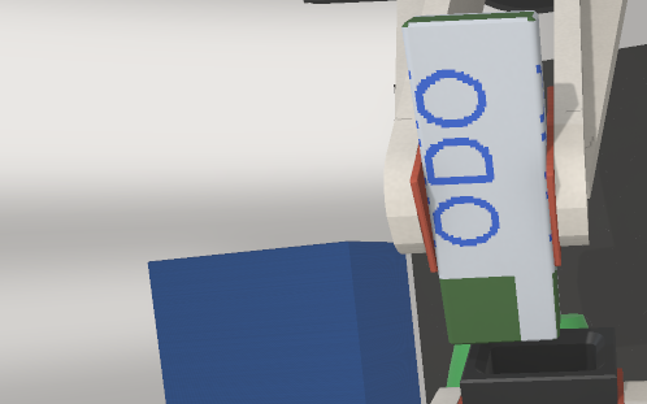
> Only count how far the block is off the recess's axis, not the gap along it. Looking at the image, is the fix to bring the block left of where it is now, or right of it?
The fix is to bring it right.

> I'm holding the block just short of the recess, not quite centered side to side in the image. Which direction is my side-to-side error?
Leftward.

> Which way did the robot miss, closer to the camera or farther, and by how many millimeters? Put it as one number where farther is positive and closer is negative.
-1.4 mm

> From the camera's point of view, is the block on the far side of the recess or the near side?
The near side

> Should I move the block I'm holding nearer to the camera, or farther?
I should move it farther.
